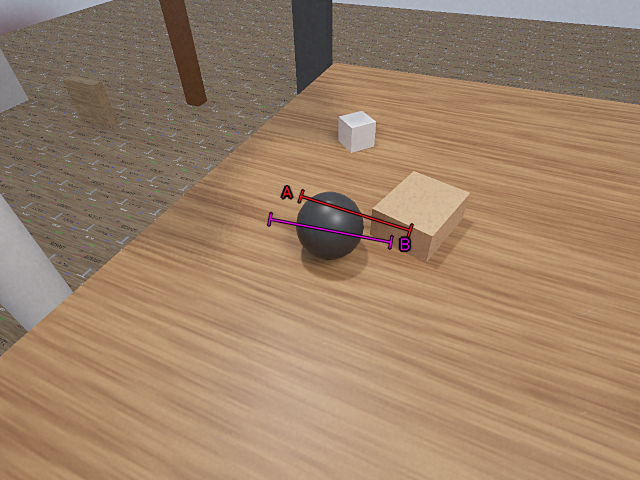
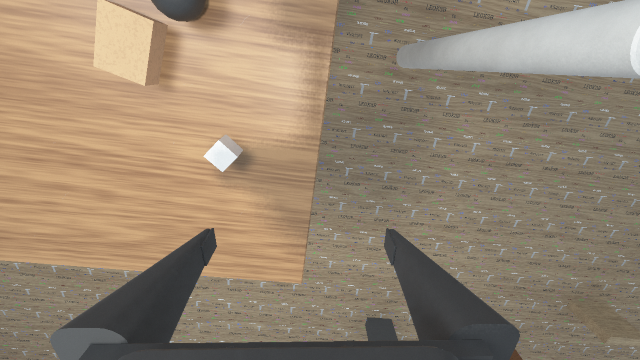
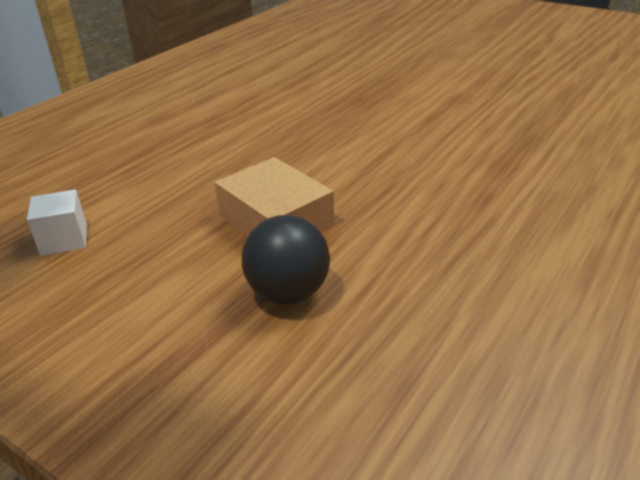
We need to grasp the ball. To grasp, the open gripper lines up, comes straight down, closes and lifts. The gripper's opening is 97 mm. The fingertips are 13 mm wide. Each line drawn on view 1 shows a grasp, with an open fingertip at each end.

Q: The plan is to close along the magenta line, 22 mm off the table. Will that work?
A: Yes.
